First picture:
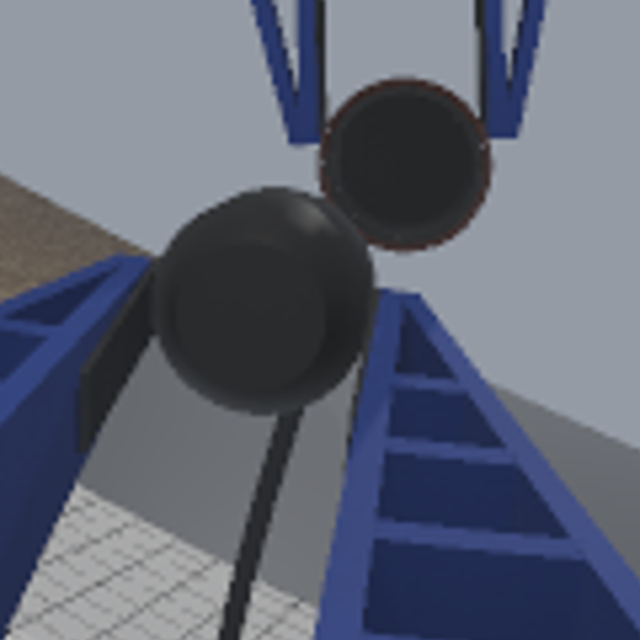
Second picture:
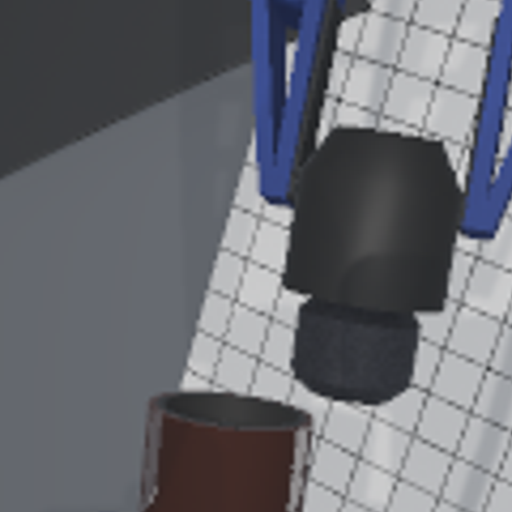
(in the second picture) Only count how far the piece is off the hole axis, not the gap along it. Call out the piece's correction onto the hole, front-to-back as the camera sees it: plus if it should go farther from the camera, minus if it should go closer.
-12.0 mm
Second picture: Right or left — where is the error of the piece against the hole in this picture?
Right
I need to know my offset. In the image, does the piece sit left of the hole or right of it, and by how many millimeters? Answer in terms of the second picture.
Right of it, 15.6 mm
